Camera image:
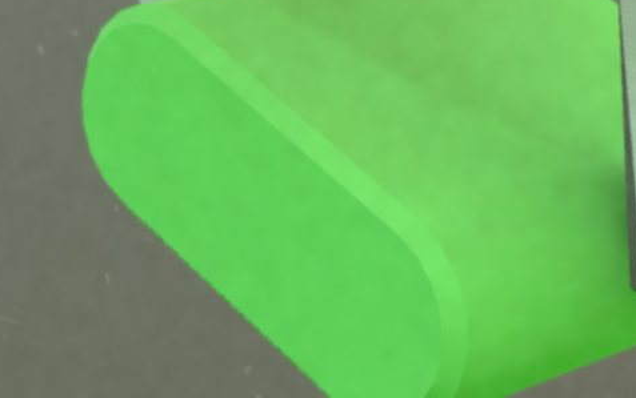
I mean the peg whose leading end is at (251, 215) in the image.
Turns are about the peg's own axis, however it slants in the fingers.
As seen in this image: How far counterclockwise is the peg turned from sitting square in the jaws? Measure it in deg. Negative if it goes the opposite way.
-26
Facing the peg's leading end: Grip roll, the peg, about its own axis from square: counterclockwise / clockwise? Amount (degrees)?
clockwise, 26°
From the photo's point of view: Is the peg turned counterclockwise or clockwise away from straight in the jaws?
clockwise
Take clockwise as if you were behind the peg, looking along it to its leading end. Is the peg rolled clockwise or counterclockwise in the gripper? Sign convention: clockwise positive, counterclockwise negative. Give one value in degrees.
-26
